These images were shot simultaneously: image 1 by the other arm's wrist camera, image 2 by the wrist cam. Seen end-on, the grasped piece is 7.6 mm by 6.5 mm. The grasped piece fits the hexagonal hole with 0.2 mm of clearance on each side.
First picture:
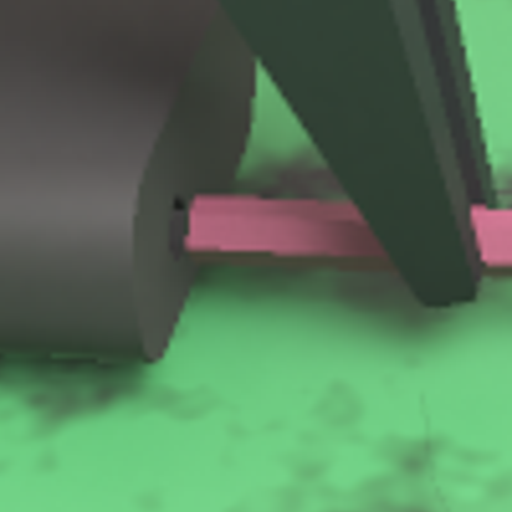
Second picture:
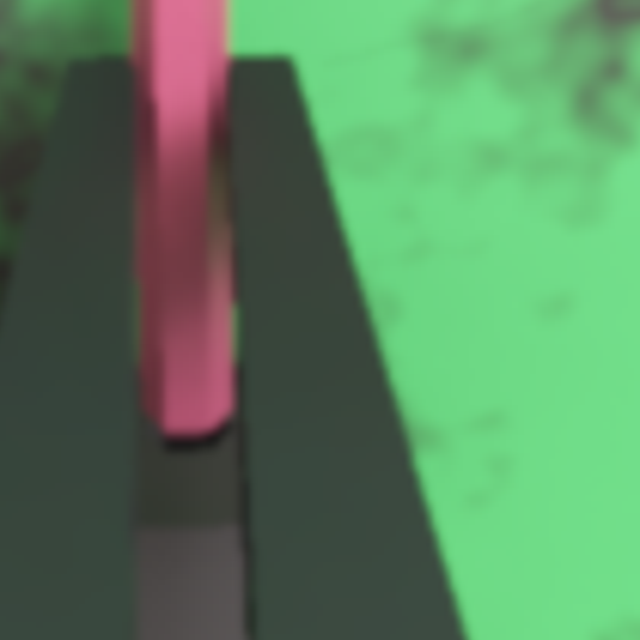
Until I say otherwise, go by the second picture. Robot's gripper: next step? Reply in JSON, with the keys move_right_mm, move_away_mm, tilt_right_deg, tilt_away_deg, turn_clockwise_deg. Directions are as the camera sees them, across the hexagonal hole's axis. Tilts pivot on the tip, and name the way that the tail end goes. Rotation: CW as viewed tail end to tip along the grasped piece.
{"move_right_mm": 0.0, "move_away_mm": 0.0, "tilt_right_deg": 0, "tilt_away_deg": 0, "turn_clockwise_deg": 0}
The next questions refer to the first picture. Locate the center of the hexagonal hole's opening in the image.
[177, 228]
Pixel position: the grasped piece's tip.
[195, 229]
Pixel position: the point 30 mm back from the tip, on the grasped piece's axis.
[461, 241]
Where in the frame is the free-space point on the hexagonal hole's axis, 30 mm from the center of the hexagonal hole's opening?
[442, 240]
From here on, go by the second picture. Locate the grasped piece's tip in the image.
[187, 408]
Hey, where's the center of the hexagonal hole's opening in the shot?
[187, 427]
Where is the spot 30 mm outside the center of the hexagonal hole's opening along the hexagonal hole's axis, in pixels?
[182, 118]
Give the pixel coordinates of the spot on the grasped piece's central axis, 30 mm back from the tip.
[181, 95]
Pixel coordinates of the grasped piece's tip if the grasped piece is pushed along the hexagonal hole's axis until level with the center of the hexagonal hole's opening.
[187, 427]
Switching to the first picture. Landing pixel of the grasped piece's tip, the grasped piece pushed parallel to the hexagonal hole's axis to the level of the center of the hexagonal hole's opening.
[177, 228]
